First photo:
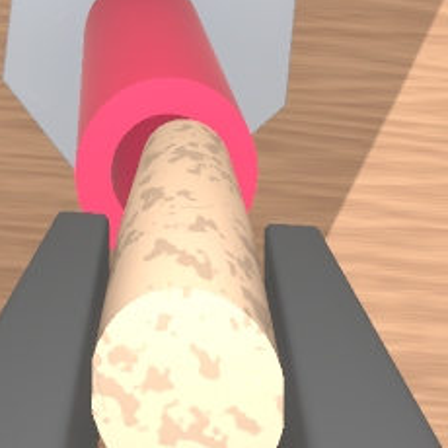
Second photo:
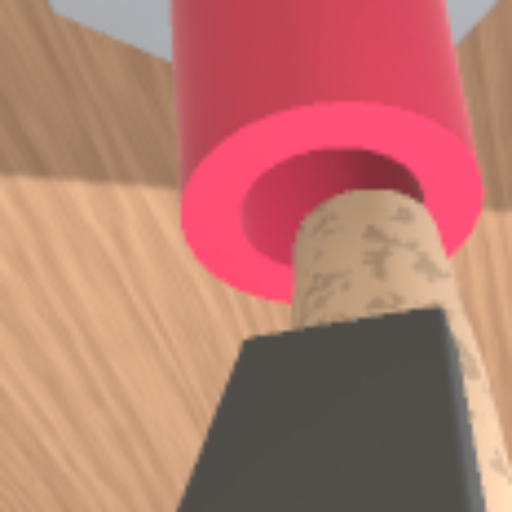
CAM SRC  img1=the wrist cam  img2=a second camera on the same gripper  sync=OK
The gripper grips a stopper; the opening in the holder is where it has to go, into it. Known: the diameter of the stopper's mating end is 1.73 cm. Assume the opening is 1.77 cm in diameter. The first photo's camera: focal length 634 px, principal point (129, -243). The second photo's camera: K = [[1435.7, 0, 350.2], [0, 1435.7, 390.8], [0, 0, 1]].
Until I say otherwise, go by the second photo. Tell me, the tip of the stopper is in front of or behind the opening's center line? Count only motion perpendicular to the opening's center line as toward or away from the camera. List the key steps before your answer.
The second photo: tip at (366, 244), opening at (332, 212)
The first photo: tip at (185, 166), opening at (167, 171)
Let g be the gap along the axis, d the offset away from the second photo's camera, and s the offset to the right in the second photo
s ≈ 2.8 mm
In the second photo it looks 3.4 mm out along the axis: 0.76 g + 0.65 d - 0.01 s = 3.4
In the first photo it looks 3.0 mm across the axis (right is positive): 0.93 d + 0.36 s = 3.0
Solving: g = 2.7 mm, d = 2.1 mm
Answer: behind
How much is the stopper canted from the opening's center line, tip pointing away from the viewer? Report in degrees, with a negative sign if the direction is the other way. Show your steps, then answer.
Tip at (366, 244)
10 mm back along its center line: (377, 318)
If it were straight, that would be at (378, 328)
The difference has a component of 8.9 px toward the viewer
At about 6.51 px/mm, that's 8.9 / 6.51 = 1.4 mm
Its tail end leans asin(1.4 / 10) = 8° that way, so its tip points away from the viewer
Answer: 8
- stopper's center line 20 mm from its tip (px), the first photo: (186, 257)
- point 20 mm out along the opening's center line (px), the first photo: (183, 266)
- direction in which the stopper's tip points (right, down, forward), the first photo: [0.09, 0.08, 0.99]
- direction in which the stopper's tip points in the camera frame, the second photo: [-0.09, -0.74, 0.66]
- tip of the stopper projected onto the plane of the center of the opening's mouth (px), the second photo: (363, 222)
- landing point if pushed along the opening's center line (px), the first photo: (183, 155)
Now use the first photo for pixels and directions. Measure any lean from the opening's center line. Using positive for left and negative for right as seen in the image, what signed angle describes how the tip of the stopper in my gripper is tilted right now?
-7°
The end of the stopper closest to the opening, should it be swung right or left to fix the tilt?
It should be swung left.
